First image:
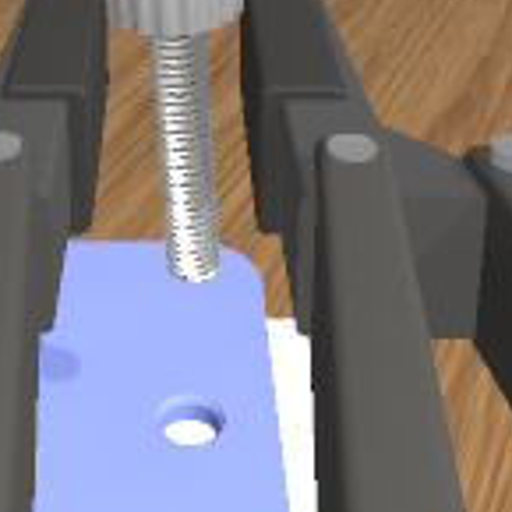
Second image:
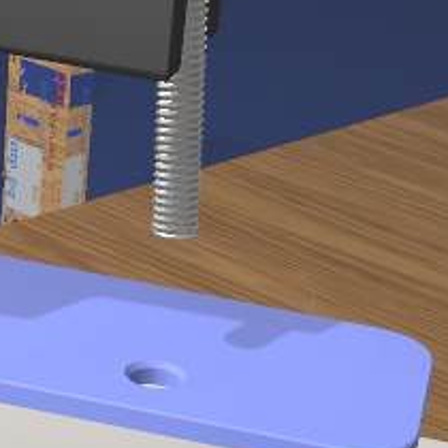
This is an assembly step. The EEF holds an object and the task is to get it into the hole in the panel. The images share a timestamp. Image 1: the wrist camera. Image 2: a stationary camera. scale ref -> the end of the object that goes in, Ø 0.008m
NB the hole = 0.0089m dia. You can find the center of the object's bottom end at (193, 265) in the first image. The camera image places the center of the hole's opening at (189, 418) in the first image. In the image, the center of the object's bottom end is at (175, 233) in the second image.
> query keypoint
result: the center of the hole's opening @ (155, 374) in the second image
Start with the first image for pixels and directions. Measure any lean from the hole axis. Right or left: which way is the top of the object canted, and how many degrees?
Left, 3 degrees
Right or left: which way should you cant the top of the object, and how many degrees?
Right, 3 degrees
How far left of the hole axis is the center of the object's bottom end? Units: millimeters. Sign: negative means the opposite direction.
-0.5
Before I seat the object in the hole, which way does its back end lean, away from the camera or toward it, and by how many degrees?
Toward the camera, by 5 degrees.
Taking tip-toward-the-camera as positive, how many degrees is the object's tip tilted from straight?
-5 degrees
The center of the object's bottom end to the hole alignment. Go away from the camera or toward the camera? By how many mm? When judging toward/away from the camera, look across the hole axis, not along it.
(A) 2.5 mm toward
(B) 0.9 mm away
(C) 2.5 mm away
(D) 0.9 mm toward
D
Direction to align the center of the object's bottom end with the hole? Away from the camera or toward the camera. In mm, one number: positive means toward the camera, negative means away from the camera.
+0.9
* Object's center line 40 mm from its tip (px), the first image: (176, 24)
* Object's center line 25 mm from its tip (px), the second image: (180, 81)
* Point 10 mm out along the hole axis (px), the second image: (161, 322)
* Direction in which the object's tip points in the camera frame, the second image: [-0.07, 0.91, 0.41]
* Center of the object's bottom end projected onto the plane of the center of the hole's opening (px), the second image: (160, 376)
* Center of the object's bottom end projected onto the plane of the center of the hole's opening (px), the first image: (193, 414)
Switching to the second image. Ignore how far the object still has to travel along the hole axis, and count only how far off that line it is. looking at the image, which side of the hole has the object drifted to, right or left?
right
